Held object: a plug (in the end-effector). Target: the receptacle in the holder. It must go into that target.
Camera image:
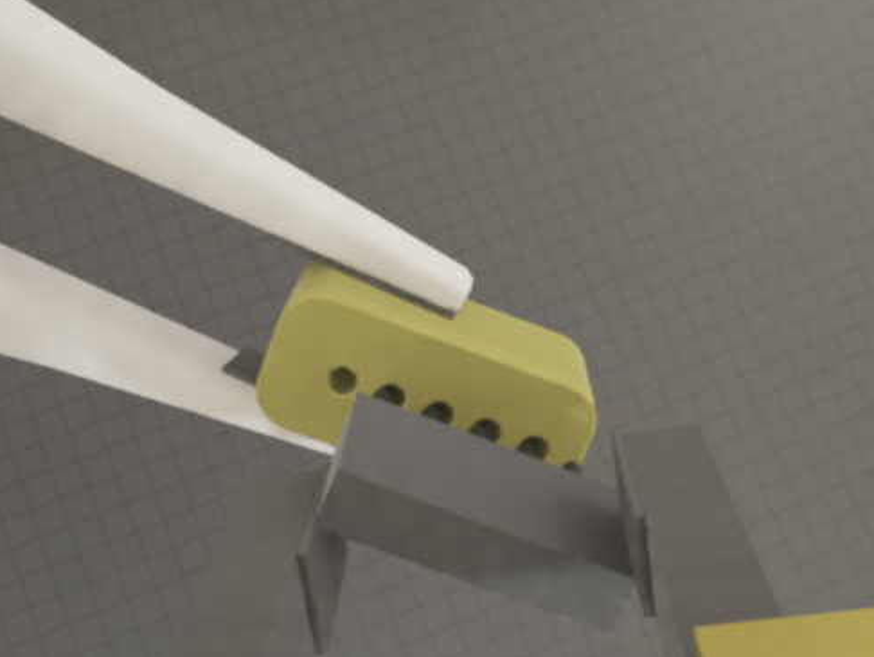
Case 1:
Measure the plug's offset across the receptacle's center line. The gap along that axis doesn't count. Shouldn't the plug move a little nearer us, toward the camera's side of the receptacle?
Yes

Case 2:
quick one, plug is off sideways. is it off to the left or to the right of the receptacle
to the right

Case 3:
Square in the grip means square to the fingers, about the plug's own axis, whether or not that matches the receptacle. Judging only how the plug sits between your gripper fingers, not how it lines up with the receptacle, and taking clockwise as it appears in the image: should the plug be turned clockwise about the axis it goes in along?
No

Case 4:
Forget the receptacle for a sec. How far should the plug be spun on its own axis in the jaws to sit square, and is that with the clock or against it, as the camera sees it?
30 degrees against the clock

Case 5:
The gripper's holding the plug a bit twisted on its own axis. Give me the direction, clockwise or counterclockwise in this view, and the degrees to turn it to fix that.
Counterclockwise, 30°
